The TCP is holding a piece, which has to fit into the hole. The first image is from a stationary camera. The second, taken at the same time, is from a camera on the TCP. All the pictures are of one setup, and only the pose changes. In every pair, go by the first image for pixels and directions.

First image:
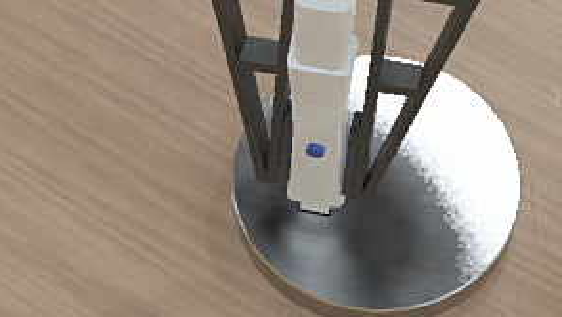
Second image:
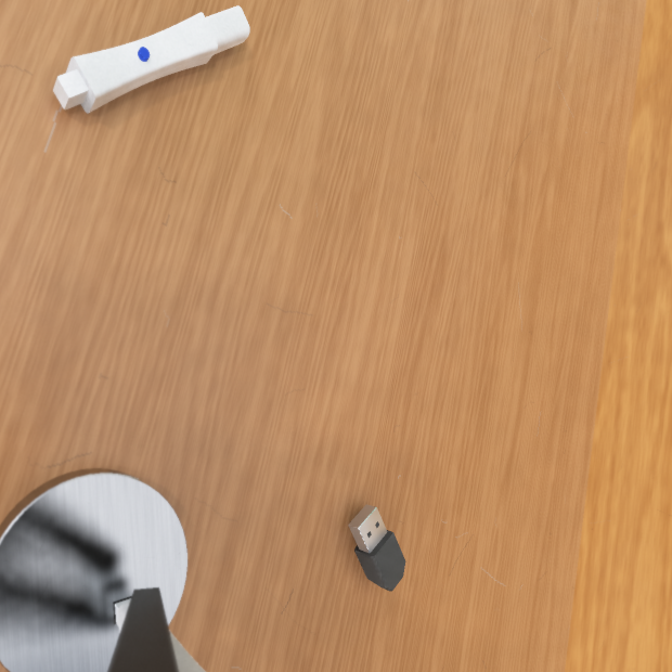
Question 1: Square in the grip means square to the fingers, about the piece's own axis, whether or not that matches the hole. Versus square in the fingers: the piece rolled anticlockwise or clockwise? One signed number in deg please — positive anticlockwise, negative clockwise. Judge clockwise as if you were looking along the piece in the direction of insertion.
0
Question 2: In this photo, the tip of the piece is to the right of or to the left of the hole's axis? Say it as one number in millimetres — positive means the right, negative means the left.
0.0
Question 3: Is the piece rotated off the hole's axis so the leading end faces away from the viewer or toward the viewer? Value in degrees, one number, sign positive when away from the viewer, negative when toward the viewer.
0
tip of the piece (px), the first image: (317, 199)
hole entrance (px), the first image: (317, 200)
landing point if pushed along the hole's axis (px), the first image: (317, 200)

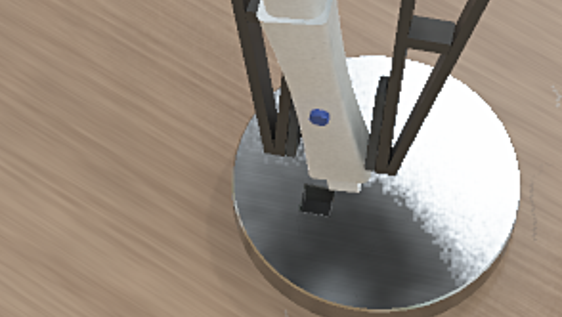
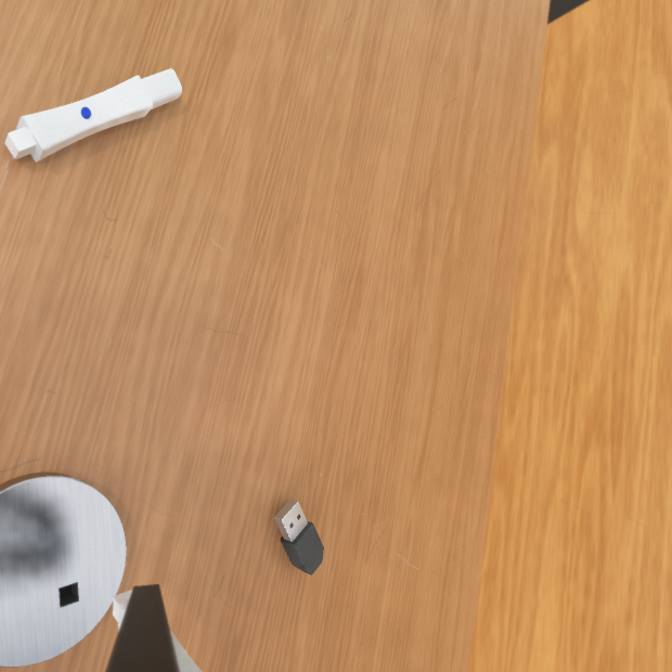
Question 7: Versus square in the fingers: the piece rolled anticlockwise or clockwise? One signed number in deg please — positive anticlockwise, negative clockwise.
0
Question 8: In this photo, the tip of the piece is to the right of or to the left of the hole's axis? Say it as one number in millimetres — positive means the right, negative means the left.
5.0
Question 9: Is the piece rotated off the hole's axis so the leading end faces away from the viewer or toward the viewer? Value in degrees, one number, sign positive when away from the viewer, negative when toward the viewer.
-2
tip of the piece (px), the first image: (347, 178)
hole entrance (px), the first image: (317, 200)
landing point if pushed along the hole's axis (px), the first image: (343, 236)

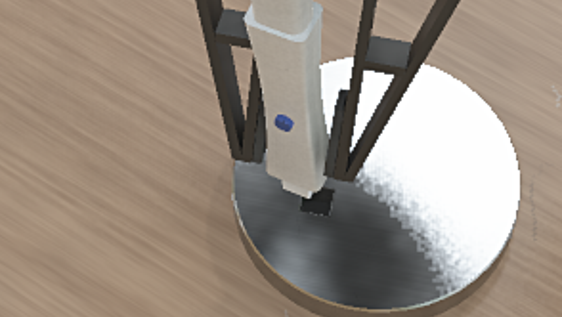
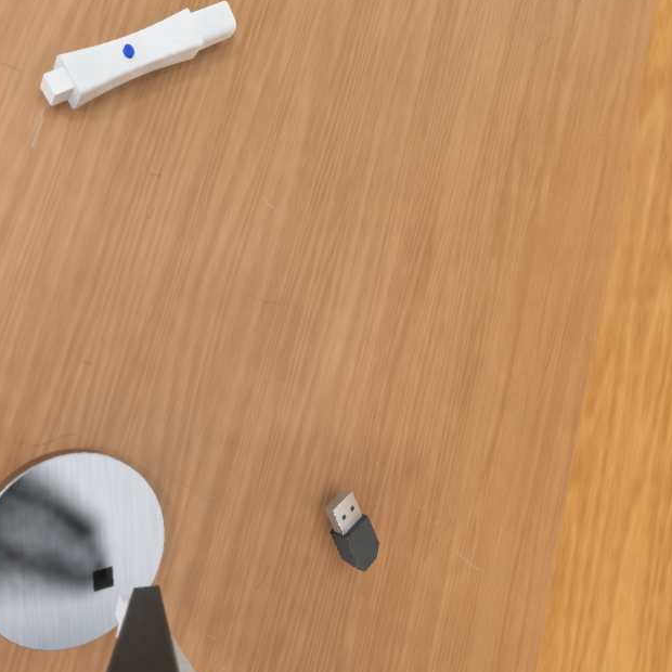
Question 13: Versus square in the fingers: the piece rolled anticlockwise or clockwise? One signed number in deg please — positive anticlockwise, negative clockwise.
-15
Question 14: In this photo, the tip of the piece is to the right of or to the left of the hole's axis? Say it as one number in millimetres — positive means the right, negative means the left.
-2.6
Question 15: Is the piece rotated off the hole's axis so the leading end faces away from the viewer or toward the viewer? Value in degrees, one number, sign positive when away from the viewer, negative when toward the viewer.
-2
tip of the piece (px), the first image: (302, 182)
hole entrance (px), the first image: (317, 200)
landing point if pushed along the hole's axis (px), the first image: (302, 209)
